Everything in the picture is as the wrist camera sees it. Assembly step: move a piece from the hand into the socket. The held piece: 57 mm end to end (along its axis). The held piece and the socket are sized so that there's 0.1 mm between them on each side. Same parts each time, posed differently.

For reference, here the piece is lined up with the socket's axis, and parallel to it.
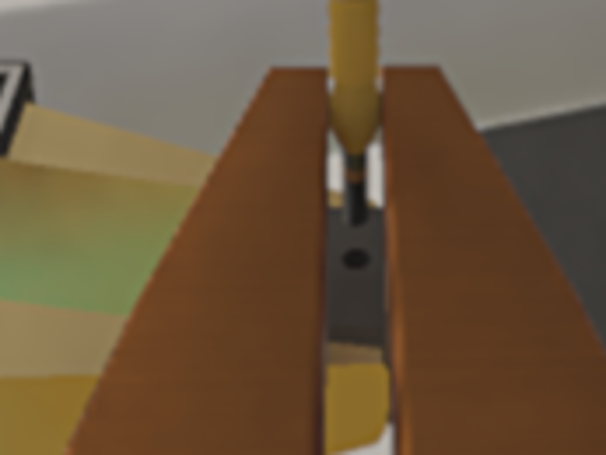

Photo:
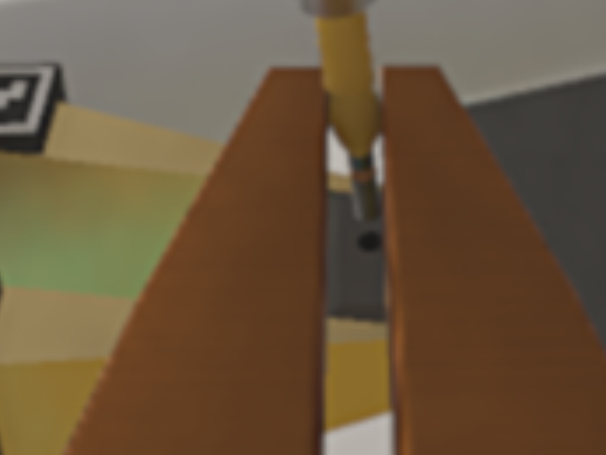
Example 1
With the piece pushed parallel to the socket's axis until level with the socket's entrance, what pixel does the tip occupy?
(372, 288)

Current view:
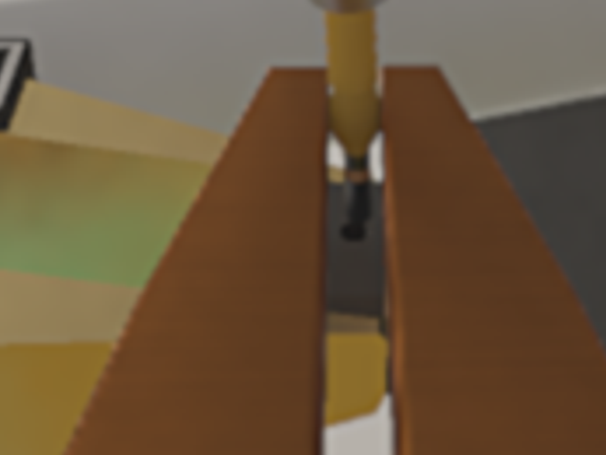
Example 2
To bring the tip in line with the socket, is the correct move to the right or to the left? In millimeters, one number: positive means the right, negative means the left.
-0.8
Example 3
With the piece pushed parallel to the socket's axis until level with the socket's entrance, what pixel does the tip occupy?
(359, 241)

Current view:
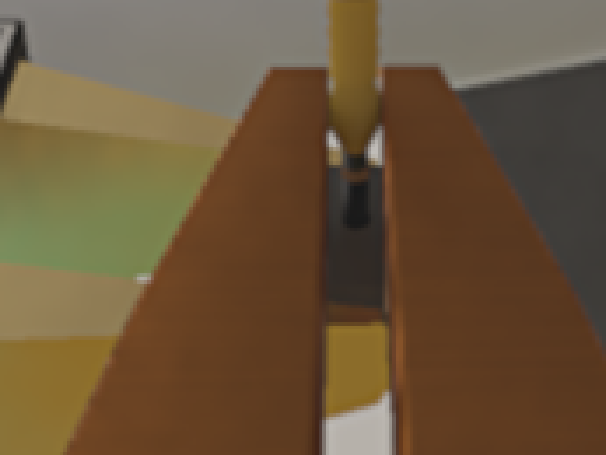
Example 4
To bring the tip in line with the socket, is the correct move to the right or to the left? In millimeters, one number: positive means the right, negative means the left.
0.1
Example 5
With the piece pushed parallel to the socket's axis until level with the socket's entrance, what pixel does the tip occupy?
(355, 218)
